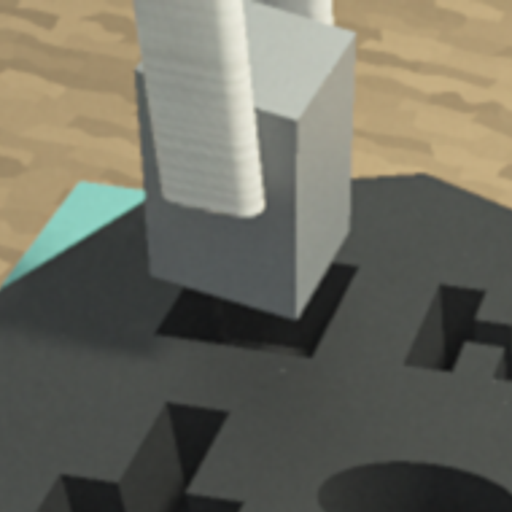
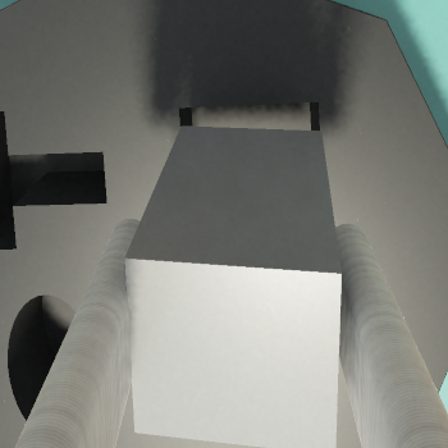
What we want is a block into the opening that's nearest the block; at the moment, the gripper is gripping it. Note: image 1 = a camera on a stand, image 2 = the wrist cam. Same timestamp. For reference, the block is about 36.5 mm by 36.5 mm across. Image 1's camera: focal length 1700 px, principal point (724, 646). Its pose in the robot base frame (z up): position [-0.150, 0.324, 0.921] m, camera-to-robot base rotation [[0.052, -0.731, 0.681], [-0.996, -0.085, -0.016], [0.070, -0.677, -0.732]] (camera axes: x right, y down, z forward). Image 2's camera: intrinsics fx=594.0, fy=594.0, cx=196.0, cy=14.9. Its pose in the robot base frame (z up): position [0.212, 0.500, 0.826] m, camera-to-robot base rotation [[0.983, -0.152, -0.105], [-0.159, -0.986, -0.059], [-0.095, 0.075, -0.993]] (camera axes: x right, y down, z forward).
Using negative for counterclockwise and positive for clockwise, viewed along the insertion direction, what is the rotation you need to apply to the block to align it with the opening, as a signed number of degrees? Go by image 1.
-3°
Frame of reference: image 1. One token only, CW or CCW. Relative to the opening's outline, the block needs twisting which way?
CCW
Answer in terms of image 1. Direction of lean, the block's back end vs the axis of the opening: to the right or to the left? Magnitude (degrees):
6 deg right
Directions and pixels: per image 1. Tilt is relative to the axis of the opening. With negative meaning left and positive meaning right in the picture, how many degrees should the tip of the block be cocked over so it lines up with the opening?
6°
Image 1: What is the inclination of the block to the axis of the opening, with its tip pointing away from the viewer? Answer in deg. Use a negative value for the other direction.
7
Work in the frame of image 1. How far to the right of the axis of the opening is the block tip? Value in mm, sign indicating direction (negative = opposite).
0.0
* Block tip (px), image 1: (252, 252)
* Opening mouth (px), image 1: (259, 299)
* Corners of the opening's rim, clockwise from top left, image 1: (210, 243), (359, 265), (312, 358), (153, 334)
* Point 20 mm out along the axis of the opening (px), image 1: (249, 232)
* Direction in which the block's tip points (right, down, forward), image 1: [-0.20, 0.60, 0.77]
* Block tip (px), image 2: (250, 192)
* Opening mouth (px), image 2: (251, 173)
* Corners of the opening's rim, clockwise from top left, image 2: (178, 108), (318, 102), (325, 238), (187, 241)
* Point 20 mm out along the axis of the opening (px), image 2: (251, 199)
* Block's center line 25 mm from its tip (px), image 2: (244, 247)
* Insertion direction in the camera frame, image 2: [0.09, -0.08, 0.99]
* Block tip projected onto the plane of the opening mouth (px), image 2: (250, 173)
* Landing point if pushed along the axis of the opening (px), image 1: (260, 300)
